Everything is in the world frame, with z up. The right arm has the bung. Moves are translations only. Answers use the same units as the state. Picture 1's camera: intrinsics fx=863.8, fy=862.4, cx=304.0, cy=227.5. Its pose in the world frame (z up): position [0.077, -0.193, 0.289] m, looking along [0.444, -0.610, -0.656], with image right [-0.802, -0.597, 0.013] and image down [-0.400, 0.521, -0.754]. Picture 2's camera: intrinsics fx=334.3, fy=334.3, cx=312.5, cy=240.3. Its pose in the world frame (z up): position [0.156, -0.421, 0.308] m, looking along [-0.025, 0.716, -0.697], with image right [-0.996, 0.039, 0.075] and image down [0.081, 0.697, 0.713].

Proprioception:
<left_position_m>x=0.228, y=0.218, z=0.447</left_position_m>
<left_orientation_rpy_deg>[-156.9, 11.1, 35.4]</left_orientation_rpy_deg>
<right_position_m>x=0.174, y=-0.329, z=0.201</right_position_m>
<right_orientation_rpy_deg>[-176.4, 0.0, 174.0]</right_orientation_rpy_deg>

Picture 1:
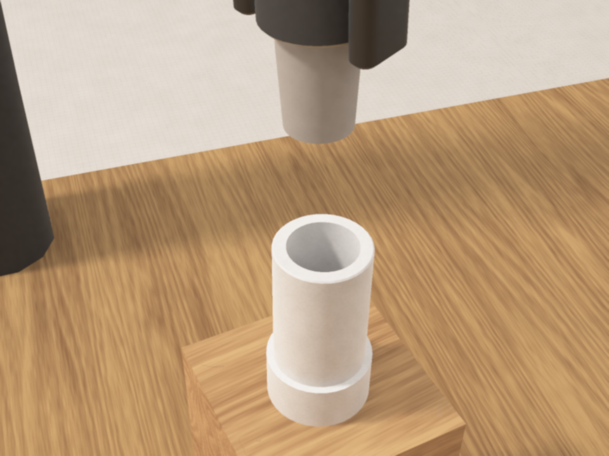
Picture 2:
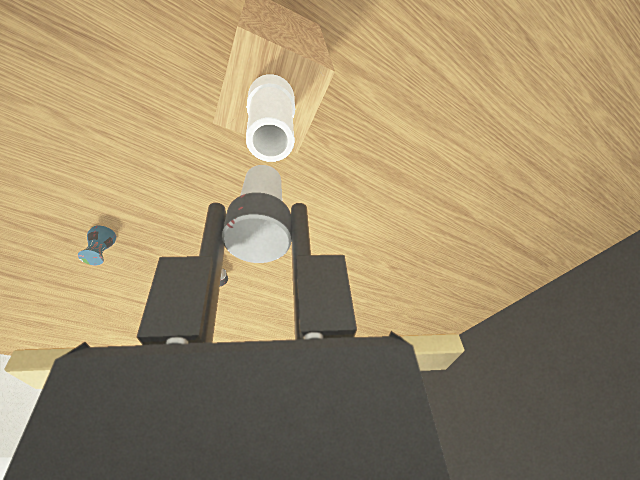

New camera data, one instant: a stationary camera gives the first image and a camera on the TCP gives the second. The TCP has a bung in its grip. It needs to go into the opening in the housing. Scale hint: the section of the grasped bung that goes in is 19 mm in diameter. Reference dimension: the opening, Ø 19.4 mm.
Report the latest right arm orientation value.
[-176.4, 0.0, 174.0]
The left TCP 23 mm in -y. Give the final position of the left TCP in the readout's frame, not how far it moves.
x=0.228, y=0.195, z=0.447
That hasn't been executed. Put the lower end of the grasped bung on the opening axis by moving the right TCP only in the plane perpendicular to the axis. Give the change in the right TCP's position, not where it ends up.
x=-0.003, y=0.000, z=0.000
